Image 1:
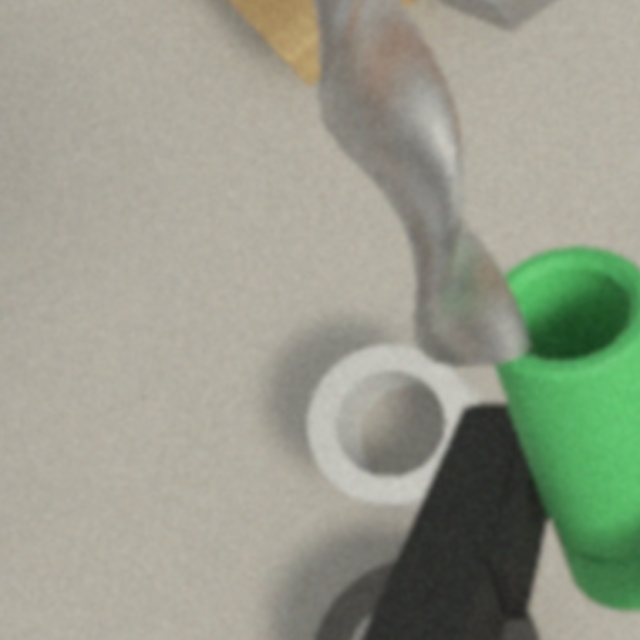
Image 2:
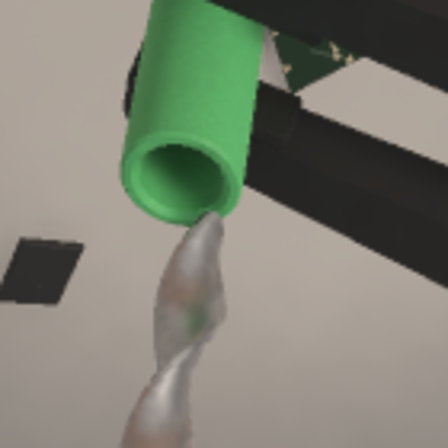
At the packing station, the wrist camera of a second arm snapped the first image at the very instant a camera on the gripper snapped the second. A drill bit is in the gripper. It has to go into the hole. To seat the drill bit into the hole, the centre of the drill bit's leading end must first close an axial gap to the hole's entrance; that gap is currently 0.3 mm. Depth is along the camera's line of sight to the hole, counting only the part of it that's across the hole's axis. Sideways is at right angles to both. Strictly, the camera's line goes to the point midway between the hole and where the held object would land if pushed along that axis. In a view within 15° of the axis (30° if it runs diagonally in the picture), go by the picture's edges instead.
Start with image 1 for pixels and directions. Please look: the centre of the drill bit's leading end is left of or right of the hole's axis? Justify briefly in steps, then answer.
Leading end at x=476, y=348, hole at x=567, y=307
Gap along the axis ≈ 0.3 mm
Pushed straight in, it lands at x=477, y=351
Its miss has a component of 99.4 px left
Scale that way ≈ 14.14 px/mm
Offset = 99.4 / 14.14 = 7.0 mm
Final answer: left

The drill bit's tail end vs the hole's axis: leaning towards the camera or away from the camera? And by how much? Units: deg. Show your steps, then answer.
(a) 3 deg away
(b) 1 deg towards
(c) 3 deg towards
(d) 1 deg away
If it were straight, the drill bit would be seen about 42° from end-on
It's seen about 45° from end-on
Its tail end leans 45 - 42 = 3° away from the camera, so its leading end points towards the camera
Final answer: a
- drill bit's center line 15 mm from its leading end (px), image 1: x=417, y=189
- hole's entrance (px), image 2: x=180, y=183
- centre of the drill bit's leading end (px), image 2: x=207, y=235
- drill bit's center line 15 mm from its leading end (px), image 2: x=182, y=344
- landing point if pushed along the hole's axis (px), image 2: x=207, y=233

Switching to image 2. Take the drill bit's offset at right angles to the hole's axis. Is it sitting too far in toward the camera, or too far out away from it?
Too far out away from it
